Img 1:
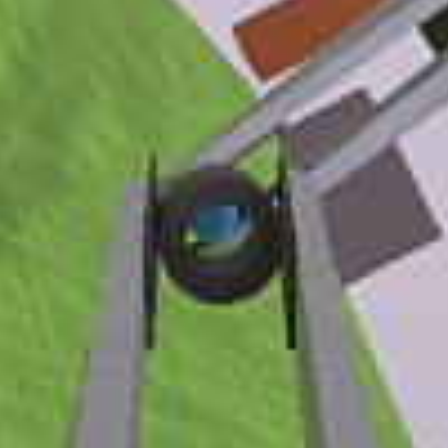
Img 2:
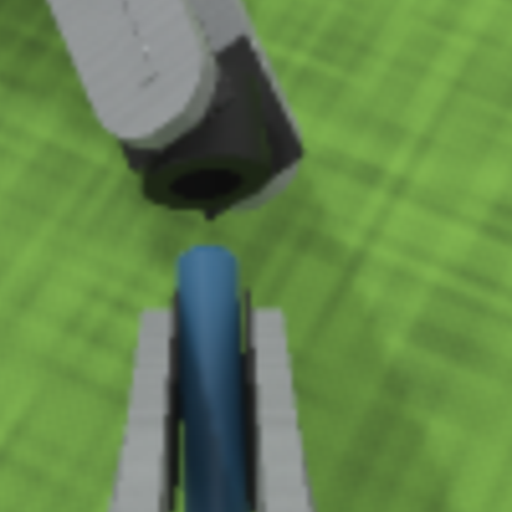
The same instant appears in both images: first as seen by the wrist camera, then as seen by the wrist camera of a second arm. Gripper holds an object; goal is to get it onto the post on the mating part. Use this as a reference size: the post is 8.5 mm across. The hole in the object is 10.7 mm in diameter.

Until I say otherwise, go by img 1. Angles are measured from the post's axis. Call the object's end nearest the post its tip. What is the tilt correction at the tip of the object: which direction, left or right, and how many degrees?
Right, 4°
